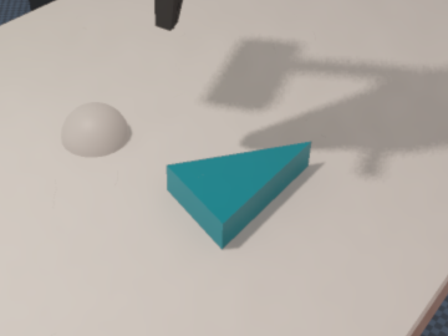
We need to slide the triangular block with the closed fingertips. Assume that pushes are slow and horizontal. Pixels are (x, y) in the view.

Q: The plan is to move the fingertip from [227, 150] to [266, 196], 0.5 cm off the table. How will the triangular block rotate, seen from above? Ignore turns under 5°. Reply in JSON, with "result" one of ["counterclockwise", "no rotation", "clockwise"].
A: {"result": "clockwise"}
